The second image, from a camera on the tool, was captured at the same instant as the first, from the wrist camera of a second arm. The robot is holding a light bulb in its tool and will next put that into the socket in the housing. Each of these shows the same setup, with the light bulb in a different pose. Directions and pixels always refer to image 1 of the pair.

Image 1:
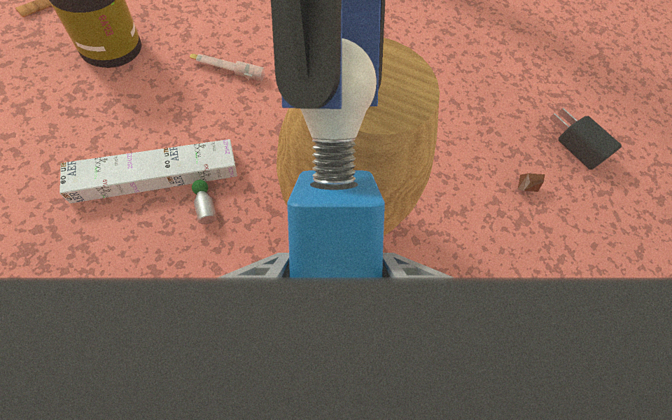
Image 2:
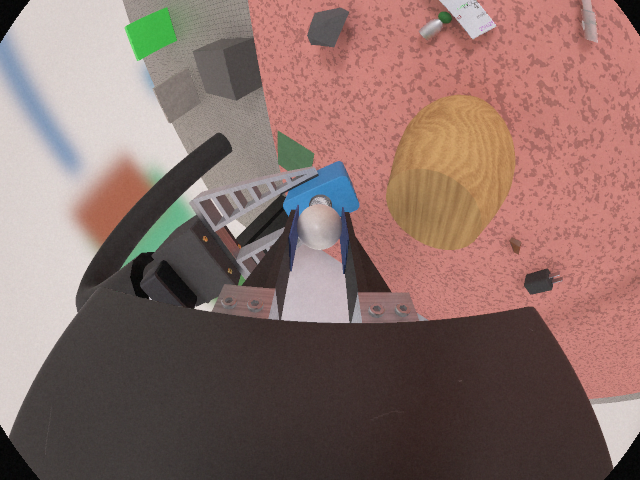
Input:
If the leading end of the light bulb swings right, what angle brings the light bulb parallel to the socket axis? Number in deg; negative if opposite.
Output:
0
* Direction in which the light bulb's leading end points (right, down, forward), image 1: [0.00, 0.96, 0.28]

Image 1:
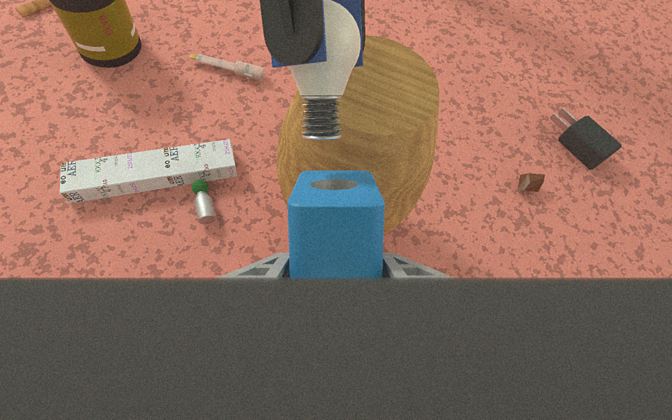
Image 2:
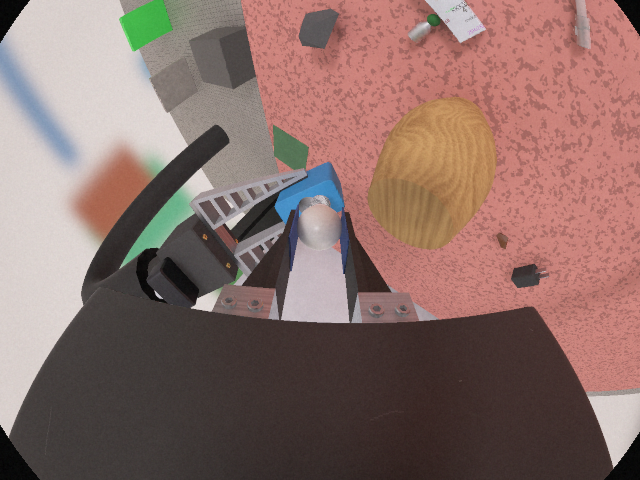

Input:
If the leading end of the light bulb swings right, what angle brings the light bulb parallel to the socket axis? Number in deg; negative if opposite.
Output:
0
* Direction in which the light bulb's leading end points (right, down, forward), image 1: [0.00, 0.96, 0.28]
